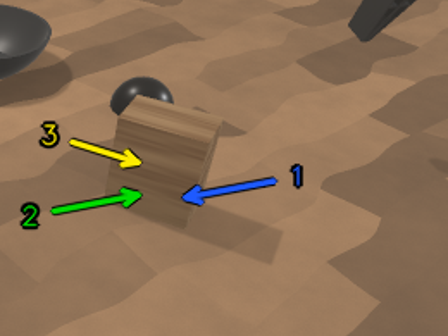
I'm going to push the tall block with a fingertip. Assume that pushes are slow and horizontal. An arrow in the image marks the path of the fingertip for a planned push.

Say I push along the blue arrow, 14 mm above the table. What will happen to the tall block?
It slides, and turns clockwise by about 15° (seen from above).
